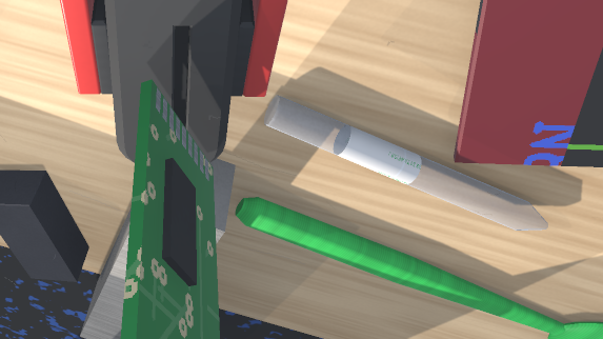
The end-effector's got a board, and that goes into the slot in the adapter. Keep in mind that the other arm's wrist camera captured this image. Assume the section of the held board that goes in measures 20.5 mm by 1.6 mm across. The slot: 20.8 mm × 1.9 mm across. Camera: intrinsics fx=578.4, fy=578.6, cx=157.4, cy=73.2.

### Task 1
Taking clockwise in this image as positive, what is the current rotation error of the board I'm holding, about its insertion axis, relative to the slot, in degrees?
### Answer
-26°
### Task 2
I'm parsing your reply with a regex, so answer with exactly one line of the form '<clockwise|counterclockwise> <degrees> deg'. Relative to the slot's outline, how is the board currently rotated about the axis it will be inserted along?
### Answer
counterclockwise 26 deg
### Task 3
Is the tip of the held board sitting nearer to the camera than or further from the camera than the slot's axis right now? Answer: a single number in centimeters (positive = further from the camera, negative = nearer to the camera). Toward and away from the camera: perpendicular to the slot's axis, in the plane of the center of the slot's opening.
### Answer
0.55
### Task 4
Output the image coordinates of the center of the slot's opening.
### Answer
(180, 86)
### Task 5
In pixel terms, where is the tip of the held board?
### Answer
(179, 127)
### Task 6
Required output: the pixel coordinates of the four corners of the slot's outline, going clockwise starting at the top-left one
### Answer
(175, 27), (190, 27), (185, 136), (173, 136)
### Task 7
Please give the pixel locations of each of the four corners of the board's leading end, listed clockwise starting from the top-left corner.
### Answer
(141, 81), (152, 78), (212, 166), (203, 169)
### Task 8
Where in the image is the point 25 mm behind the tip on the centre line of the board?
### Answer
(177, 299)
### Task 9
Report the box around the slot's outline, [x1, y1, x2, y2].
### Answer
[173, 27, 190, 136]
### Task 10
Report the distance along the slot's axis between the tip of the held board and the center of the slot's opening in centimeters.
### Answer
0.26 cm
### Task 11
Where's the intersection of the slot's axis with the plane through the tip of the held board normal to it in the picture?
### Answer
(180, 100)
